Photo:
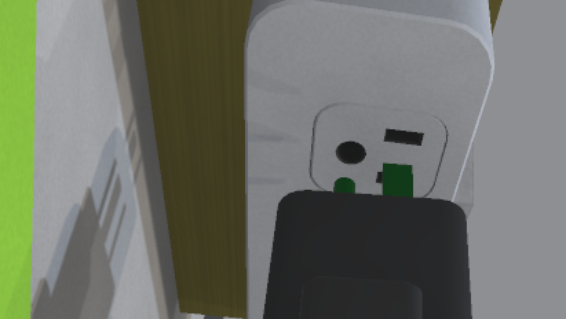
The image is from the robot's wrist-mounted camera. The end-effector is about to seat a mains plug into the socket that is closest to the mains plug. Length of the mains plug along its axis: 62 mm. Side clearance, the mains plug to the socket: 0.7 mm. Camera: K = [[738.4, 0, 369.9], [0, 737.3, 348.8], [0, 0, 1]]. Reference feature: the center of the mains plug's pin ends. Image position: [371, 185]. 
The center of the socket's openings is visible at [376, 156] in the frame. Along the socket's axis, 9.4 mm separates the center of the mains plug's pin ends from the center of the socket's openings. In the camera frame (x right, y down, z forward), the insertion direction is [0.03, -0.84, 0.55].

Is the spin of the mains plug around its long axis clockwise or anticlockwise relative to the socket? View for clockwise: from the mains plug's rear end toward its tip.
anticlockwise
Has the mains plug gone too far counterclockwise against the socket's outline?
Yes
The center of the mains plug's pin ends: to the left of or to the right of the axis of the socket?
left
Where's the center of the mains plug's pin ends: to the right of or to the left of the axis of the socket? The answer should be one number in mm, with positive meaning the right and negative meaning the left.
-0.9
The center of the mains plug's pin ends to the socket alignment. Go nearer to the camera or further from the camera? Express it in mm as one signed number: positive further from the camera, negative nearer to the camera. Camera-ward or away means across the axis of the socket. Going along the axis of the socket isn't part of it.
0.0
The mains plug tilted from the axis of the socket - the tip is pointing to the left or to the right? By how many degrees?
0°
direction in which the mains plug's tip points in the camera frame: [0.03, -0.84, 0.55]
